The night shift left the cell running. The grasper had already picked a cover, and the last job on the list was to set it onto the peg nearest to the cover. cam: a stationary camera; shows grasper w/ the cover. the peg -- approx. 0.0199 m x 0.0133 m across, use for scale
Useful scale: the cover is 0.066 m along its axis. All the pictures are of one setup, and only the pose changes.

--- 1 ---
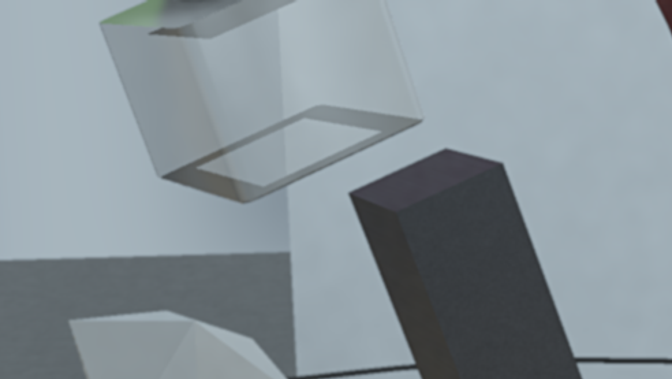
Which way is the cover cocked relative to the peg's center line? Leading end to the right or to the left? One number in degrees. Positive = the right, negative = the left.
-2
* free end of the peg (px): [422, 178]

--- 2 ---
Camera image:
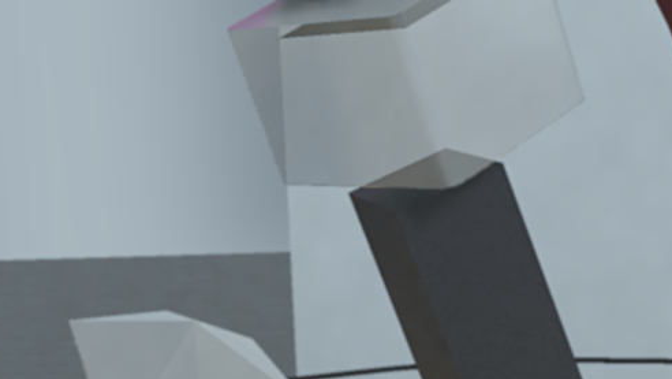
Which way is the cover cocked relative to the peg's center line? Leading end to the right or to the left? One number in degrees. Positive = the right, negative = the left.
-2
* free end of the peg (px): [422, 178]

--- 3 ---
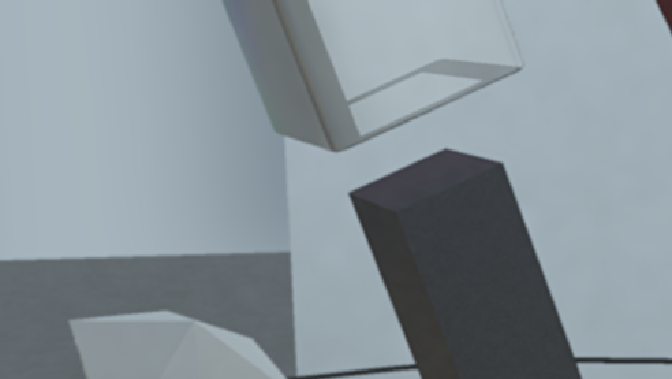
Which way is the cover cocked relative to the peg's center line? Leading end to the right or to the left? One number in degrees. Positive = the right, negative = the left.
0
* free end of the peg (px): [422, 178]

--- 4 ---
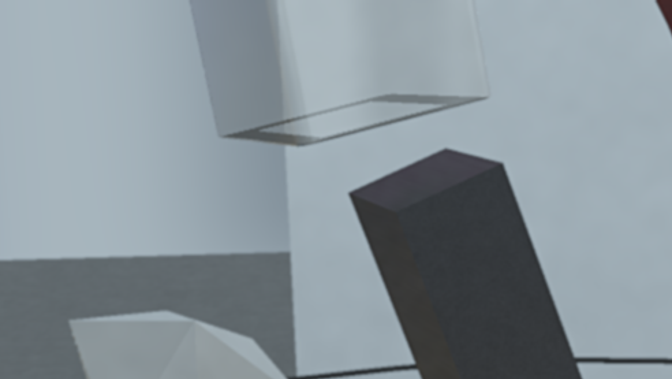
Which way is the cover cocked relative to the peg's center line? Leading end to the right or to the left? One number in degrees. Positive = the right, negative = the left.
-10
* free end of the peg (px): [422, 178]

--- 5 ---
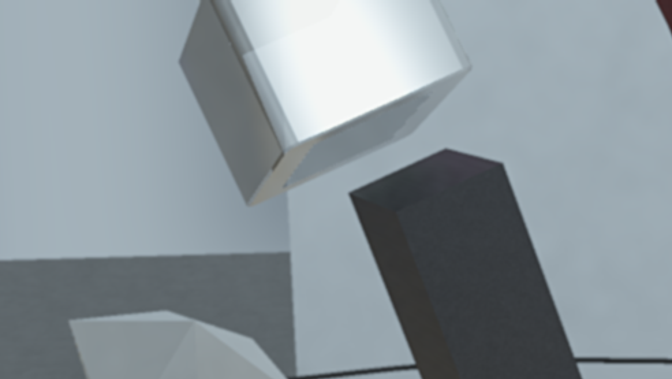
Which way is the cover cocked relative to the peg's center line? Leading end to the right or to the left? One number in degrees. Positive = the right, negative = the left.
+5
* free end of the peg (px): [422, 178]

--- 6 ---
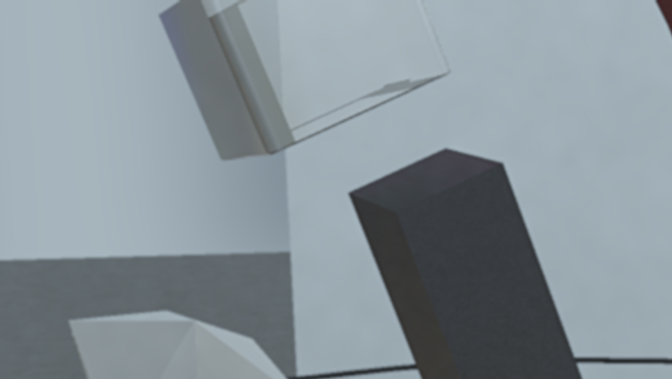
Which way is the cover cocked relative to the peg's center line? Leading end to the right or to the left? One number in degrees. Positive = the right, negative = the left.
+1
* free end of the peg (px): [422, 178]

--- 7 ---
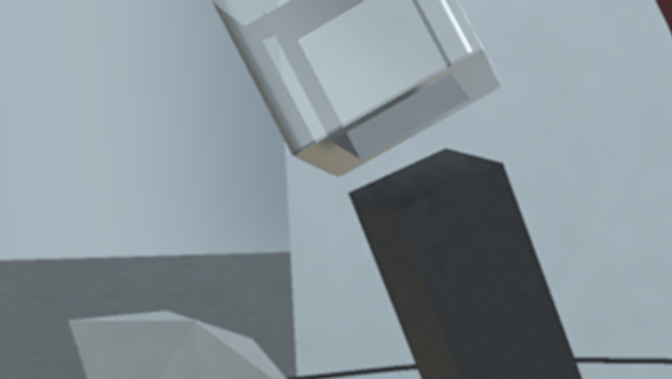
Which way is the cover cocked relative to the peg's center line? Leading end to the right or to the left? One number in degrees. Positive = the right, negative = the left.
+7
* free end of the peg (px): [422, 178]
